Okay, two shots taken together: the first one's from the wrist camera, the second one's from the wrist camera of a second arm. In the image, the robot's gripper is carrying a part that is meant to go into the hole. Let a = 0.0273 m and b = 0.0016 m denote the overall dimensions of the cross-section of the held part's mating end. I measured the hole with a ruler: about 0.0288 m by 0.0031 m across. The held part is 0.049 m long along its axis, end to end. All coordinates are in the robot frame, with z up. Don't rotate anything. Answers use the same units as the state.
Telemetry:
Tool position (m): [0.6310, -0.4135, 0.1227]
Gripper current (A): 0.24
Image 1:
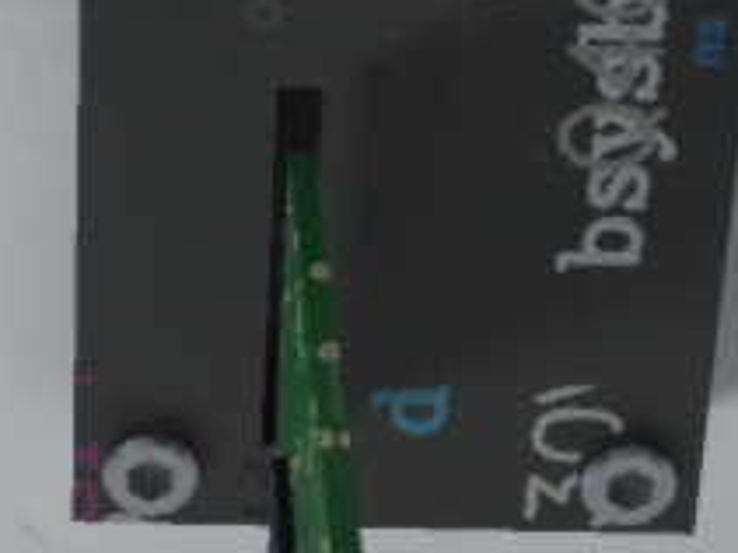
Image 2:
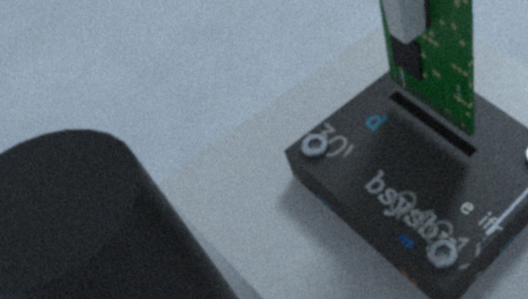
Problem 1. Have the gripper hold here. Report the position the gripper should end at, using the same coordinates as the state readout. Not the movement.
[0.6310, -0.4135, 0.1227]
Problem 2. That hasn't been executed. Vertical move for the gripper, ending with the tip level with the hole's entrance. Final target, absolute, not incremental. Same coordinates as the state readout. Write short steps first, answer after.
Now at [0.6310, -0.4135, 0.1227]
Move by [0.0000, 0.0000, -0.0064]
x: 0.6310 + 0.0000 = 0.6310
y: -0.4135 + 0.0000 = -0.4135
z: 0.1227 - 0.0064 = 0.1163
So: [0.6310, -0.4135, 0.1163]
